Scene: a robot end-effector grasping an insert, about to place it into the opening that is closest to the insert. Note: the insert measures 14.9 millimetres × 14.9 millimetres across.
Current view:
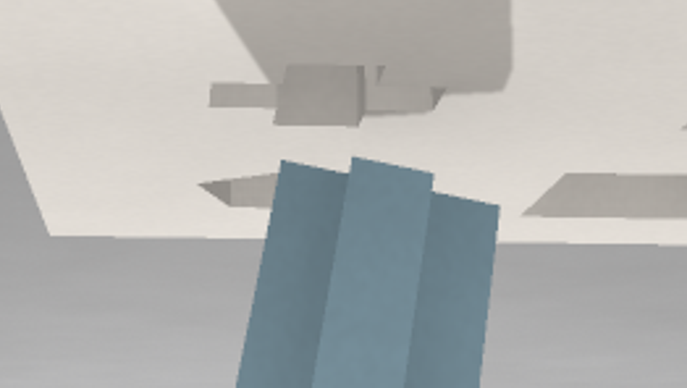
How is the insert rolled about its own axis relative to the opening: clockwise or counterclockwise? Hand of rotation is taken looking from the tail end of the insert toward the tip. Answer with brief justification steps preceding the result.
Across its tip, its midline runs from (282, 169) to (496, 214)
Matched to the opening, that would run from (282, 167) to (494, 216)
So it's rolled about 5° counterclockwise
=> Counterclockwise
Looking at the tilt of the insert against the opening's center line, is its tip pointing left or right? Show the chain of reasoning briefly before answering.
Tip at (388, 191)
10 mm back along its center line: (362, 349)
If it were straight, that would be at (393, 353)
The difference has a component of 30.5 px left
At about 15.36 px/mm, that's 30.5 / 15.36 = 2.0 mm
Its tail end leans asin(2.0 / 10) = 12° that way, so its tip points right
=> Right
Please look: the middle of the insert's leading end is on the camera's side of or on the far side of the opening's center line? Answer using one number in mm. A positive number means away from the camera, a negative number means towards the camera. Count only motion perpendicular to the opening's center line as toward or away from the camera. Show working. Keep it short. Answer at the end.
Tip at (388, 191), opening at (325, 97)
Gap along the axis ≈ 5.5 mm
Pushed straight in, it lands at (385, 110)
Its miss has a component of 13.7 px away from the camera
Scale that way ≈ 3.71 px/mm
Offset = 13.7 / 3.71 = 3.7 mm
=> 3.7
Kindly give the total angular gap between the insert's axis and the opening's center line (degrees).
12 deg
